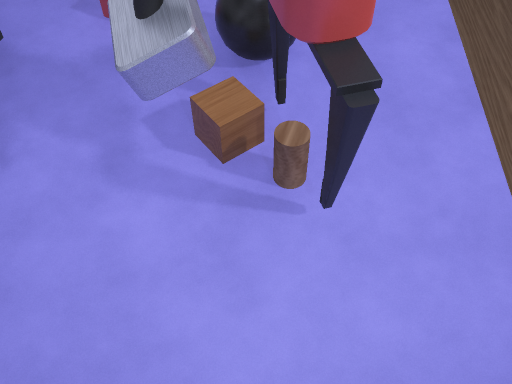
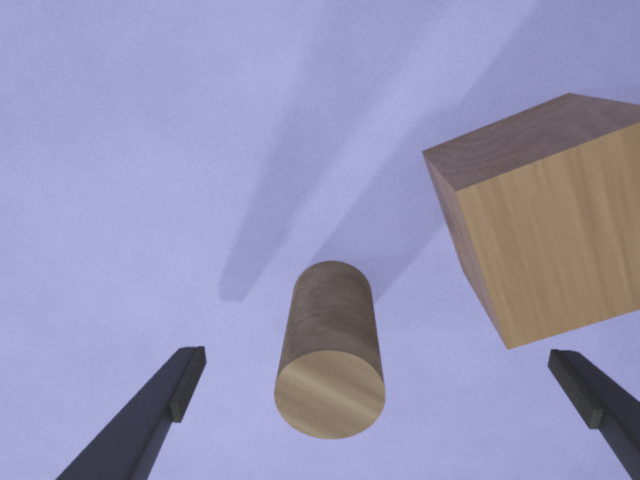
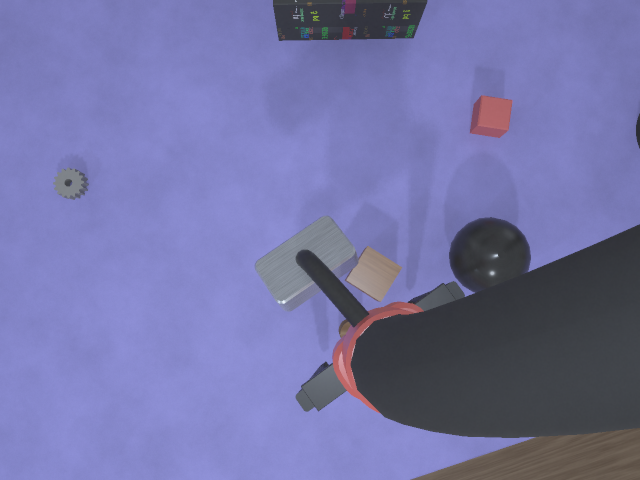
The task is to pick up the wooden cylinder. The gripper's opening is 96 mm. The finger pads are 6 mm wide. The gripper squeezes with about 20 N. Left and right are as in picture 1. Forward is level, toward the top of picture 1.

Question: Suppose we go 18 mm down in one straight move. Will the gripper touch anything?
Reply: Yes
